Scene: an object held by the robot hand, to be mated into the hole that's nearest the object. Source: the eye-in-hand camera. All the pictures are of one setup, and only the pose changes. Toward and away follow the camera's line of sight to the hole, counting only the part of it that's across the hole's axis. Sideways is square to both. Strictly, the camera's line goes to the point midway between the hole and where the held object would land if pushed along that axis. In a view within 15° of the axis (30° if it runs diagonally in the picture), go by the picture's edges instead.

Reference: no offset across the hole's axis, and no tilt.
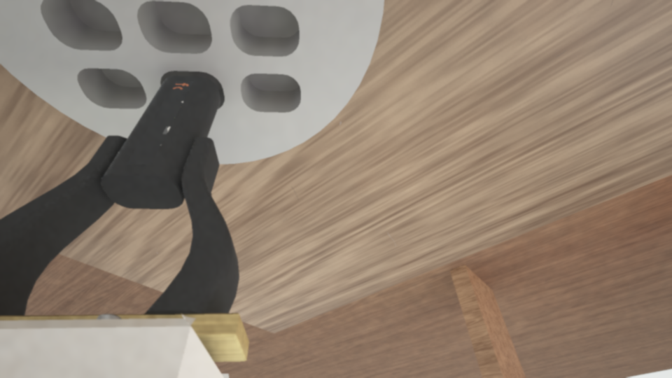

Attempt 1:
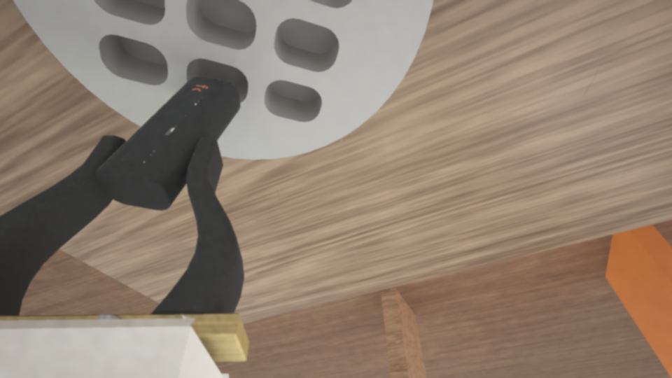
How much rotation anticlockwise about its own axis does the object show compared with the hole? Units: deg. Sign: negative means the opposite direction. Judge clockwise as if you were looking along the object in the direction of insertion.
14

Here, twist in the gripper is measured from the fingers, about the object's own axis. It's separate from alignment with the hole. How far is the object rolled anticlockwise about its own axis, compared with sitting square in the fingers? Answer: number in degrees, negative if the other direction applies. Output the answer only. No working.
0

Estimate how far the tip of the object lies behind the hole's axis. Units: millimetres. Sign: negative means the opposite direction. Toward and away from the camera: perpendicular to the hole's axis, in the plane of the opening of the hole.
3.4
